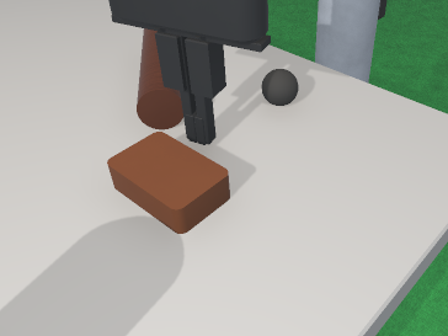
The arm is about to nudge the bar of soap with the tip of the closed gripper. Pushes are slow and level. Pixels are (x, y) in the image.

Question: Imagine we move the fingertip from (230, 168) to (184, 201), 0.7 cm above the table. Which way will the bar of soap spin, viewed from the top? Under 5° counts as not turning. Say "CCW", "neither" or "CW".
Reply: CW

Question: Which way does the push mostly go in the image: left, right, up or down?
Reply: left
